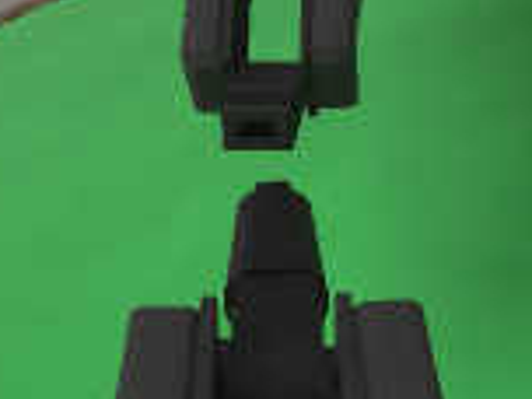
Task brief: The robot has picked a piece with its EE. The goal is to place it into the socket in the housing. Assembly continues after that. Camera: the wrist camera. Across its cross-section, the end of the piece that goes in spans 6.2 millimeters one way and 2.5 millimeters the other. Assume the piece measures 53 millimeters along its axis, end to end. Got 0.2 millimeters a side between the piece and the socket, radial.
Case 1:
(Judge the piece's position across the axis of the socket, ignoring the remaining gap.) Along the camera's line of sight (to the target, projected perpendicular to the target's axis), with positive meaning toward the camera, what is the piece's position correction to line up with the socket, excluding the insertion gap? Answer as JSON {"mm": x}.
{"mm": -4}

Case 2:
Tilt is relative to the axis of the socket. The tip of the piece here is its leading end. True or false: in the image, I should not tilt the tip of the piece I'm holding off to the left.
True

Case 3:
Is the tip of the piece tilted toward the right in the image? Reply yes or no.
no

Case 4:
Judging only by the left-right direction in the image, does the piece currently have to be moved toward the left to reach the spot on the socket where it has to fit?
Yes
